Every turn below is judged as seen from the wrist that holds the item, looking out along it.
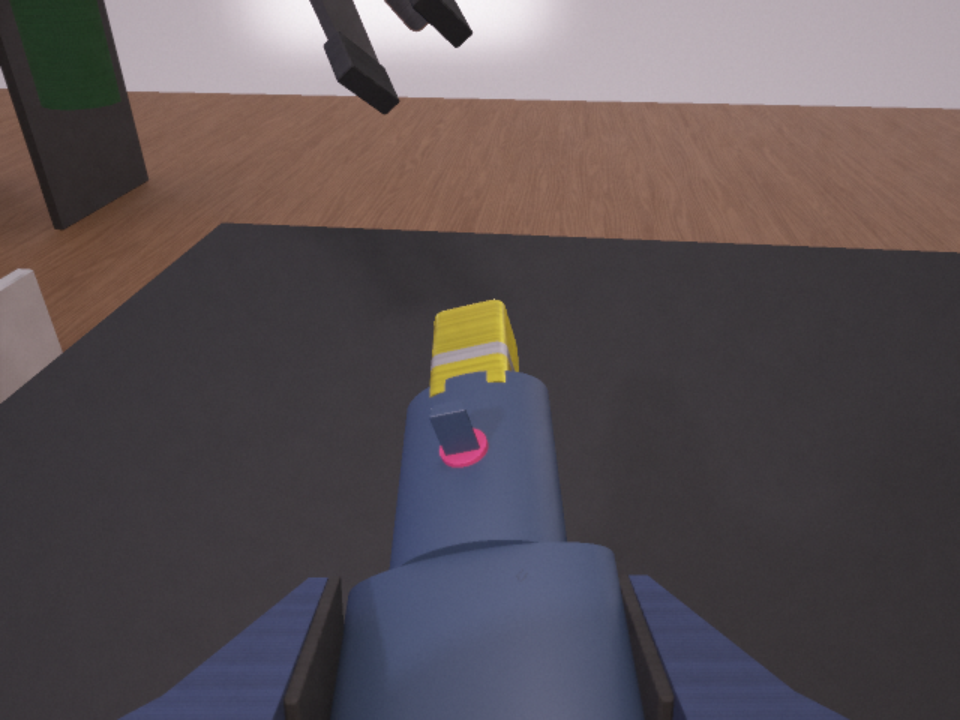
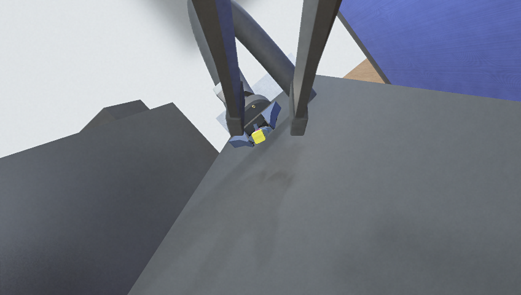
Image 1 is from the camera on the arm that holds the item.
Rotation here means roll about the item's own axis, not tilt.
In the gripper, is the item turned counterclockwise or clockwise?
Counterclockwise

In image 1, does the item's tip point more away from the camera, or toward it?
Away

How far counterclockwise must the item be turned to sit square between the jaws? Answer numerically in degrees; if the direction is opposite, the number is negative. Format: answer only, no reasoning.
-15

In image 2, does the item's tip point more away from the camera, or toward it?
Toward
